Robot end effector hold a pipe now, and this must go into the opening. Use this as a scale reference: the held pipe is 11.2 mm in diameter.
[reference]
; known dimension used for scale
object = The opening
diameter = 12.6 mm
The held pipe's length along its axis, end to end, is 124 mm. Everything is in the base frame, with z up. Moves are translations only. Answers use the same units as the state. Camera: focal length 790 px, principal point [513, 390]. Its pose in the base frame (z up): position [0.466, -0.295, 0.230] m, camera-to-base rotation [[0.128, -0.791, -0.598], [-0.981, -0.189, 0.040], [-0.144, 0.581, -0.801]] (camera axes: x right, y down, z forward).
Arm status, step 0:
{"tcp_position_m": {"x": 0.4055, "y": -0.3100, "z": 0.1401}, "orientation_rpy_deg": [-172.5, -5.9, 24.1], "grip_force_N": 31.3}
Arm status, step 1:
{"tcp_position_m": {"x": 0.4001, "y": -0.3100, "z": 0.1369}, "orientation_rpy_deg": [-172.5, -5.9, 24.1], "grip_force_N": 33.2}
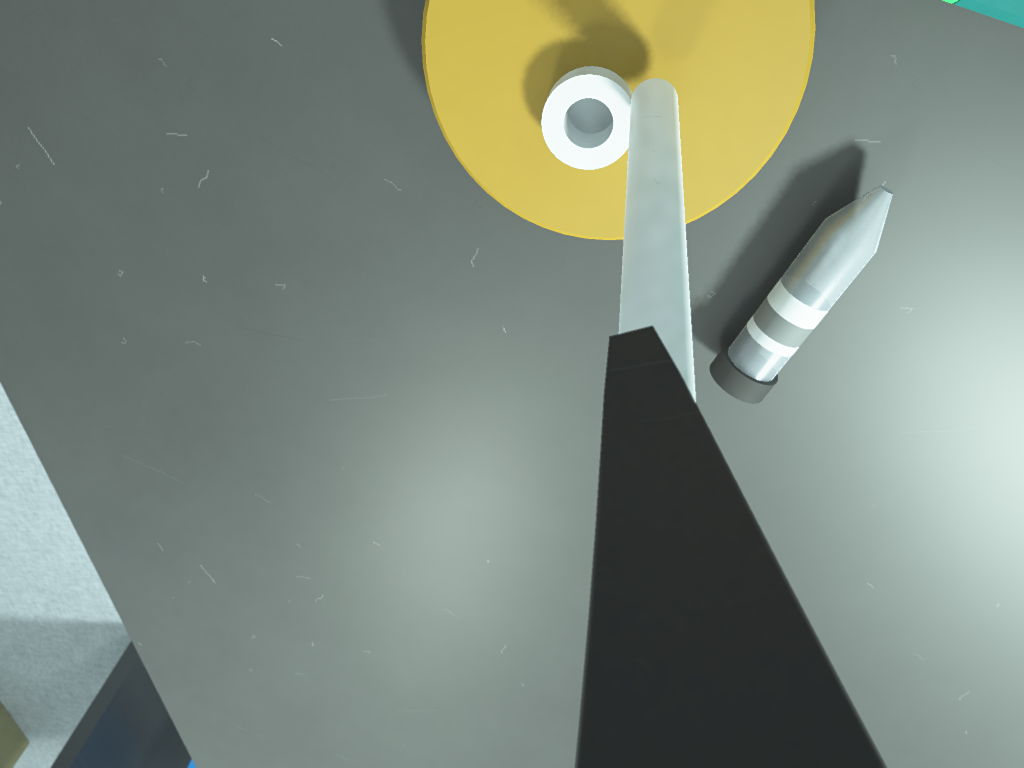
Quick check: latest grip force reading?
33.2 N
